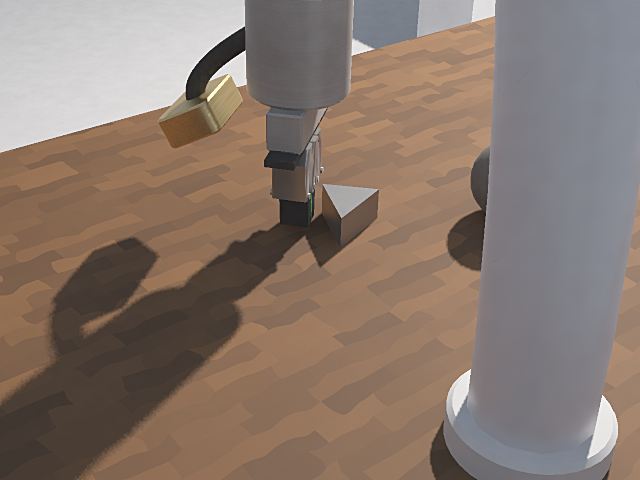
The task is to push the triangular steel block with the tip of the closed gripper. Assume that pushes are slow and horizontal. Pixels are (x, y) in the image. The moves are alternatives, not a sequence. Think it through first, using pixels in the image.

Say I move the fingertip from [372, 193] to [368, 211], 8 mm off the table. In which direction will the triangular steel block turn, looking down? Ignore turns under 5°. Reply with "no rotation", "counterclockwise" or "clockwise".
Center of mass: [347, 211]
Looking along the push, its line passes 15 mm left of the center of mass.
Pushing on the left turns it clockwise.
Answer: clockwise

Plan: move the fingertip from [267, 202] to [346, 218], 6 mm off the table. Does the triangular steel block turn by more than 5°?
Center of mass: [347, 211]
The line of the push goes through the center of mass.
The fingertip meets that side 35° from head-on, so it slides along it, and the force ends up left of the center of mass.
That turns it clockwise.
Answer: Yes

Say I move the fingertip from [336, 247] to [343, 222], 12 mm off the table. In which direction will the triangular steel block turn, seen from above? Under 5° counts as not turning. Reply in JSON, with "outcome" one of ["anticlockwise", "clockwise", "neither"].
Center of mass: [347, 211]
The line of the push goes through the center of mass.
That leaves almost no lever to turn it.
Answer: {"outcome": "neither"}

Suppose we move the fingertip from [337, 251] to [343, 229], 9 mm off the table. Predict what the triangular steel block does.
Center of mass: [347, 211]
The line of the push goes through the center of mass.
That leaves almost no lever to turn it.
Answer: It slides along with almost no turn.

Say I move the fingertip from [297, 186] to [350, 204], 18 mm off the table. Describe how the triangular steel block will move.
Center of mass: [347, 211]
Looking along the push, its line passes 1 mm left of the center of mass.
The fingertip meets that side 49° from head-on, so it slides along it, and the force ends up left of the center of mass.
That turns it clockwise.
Answer: It slides, and turns clockwise by about 25° (seen from above).

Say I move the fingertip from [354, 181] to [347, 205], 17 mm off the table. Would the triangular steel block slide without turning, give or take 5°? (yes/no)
Center of mass: [347, 211]
The line of the push goes through the center of mass.
That leaves almost no lever to turn it.
Answer: yes
